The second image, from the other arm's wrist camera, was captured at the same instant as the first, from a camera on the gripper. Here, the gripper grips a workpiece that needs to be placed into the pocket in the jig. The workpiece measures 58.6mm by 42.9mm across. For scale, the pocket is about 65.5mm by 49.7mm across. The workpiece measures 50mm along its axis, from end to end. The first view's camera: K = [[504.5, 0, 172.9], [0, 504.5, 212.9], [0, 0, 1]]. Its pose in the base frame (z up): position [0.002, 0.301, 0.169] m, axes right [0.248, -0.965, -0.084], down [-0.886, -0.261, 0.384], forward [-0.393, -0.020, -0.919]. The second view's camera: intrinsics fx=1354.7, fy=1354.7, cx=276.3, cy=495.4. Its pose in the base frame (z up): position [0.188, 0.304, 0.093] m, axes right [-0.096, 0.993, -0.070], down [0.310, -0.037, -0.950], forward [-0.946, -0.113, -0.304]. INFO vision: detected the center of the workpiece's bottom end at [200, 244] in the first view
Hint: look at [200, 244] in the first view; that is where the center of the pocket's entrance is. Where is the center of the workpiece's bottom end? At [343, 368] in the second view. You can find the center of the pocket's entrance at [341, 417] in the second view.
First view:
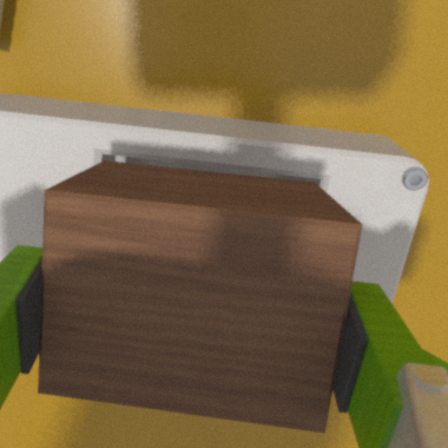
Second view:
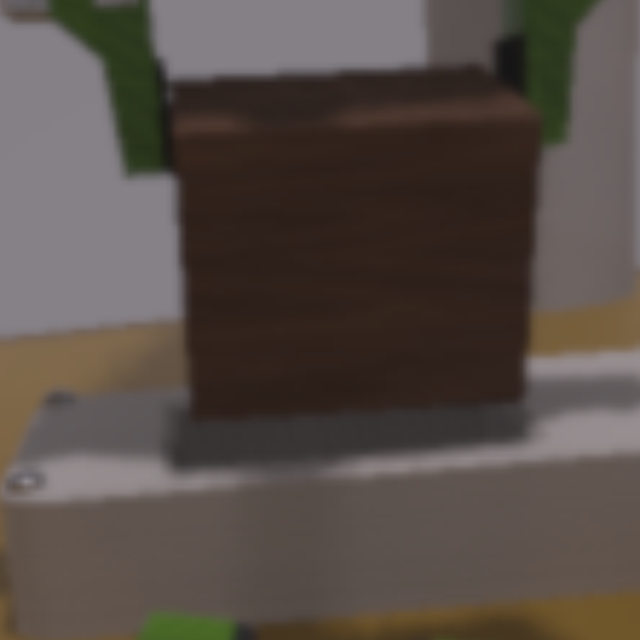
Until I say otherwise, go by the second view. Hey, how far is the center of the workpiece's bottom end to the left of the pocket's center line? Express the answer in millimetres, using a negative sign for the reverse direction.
-0.9
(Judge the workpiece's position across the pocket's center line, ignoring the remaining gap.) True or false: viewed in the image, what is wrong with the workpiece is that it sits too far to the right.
True
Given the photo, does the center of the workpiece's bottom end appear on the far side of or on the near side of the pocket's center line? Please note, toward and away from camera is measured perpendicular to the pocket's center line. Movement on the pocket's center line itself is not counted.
near side
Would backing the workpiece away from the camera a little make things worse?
No
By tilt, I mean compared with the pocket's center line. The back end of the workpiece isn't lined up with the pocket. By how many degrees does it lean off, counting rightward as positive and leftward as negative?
+3°
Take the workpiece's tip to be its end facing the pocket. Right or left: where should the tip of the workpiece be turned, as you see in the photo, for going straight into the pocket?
right
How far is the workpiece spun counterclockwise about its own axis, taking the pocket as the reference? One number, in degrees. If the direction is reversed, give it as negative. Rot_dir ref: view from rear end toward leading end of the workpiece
1
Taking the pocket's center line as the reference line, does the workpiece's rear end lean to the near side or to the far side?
near side
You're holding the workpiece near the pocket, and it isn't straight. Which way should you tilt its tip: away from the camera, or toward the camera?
toward
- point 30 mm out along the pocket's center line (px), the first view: [196, 295]
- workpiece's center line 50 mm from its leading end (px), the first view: [188, 315]
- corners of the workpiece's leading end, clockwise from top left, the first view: [107, 163], [310, 184], [289, 322], [99, 298]
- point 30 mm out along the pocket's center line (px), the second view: [332, 262]
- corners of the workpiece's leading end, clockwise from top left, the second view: [188, 337], [469, 321], [519, 402], [196, 422]
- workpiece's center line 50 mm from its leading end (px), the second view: [342, 96]
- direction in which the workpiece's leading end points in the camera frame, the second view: [0.03, 0.89, 0.46]
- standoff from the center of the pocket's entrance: 11.0 mm
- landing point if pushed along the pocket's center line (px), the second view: [346, 424]
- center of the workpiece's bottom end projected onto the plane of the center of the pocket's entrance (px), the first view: [201, 228]
